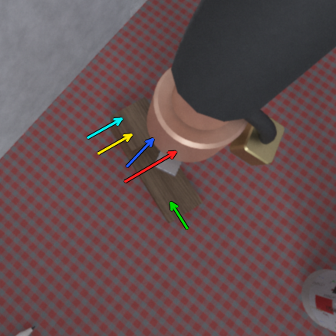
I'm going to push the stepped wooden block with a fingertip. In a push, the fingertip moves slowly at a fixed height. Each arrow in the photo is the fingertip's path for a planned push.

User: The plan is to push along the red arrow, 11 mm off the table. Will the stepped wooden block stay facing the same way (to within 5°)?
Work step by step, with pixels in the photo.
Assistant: The push goes from (125, 181) to (175, 152).
In the photo, it goes mostly right.
The center of mass is at (145, 146).
The push's line passes below the center of mass.
Pushing right, below the center of mass, turns it counterclockwise.
Answer: No
